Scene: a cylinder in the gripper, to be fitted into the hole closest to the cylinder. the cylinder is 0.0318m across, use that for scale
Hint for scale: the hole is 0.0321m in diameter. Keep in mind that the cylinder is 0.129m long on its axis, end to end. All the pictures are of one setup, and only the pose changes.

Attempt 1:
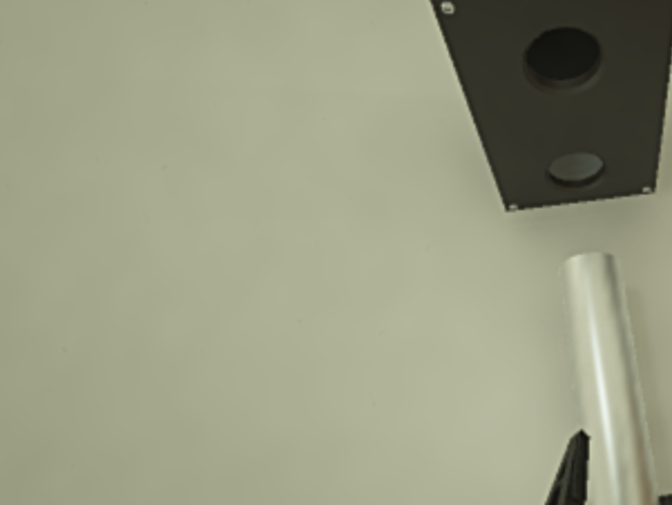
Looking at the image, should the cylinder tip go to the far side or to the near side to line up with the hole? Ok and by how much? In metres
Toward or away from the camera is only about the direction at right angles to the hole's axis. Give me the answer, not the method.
Near side, 0.0001 m
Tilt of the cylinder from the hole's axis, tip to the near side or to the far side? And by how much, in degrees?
0°
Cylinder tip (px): [589, 267]

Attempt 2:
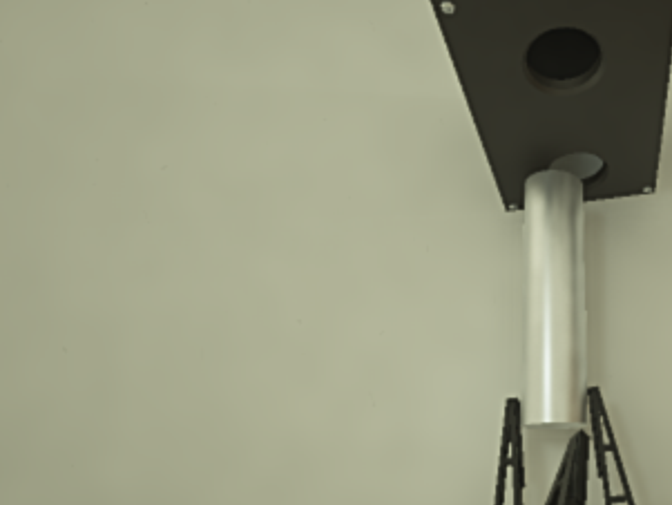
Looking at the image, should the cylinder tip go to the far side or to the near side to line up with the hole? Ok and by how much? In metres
Far side, 0.0007 m
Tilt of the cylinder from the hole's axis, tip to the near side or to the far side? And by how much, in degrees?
Near side, 3°
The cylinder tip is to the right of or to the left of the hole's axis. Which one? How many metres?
Left, 0.0136 m
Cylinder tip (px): [553, 186]

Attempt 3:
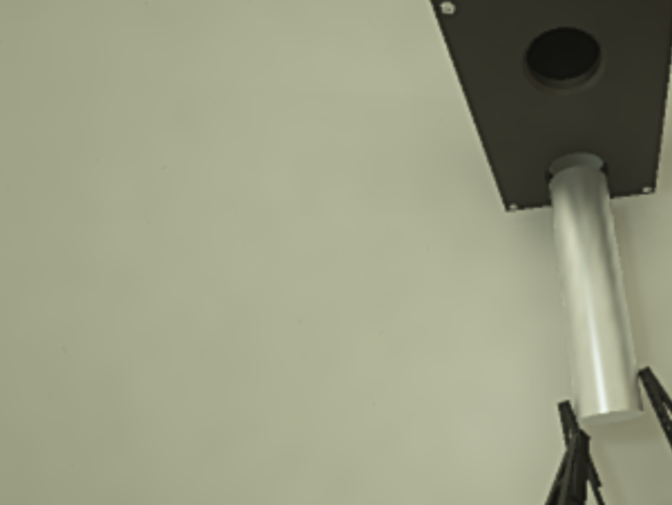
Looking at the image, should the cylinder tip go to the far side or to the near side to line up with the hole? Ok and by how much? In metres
0.0000 m
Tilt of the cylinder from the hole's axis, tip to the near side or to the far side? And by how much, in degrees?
0°
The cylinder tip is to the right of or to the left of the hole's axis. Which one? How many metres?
Left, 0.0001 m
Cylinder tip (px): [578, 183]

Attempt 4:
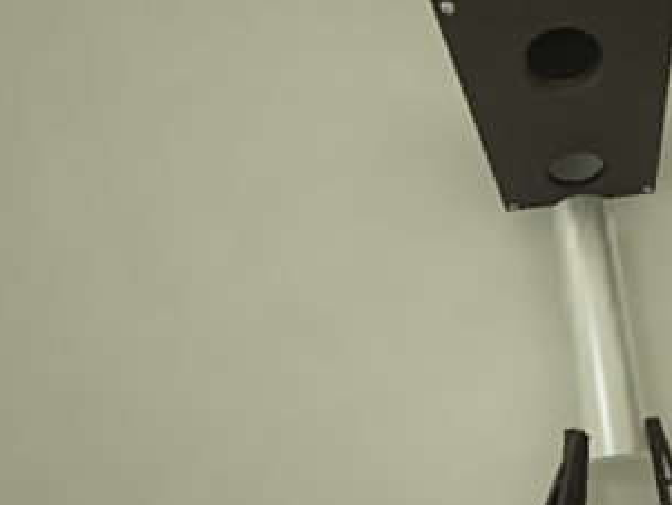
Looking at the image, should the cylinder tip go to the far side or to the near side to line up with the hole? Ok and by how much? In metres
0.0000 m
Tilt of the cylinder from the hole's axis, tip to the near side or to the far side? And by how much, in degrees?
0°
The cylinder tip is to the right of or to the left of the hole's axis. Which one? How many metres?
0.0000 m
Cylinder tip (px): [582, 211]
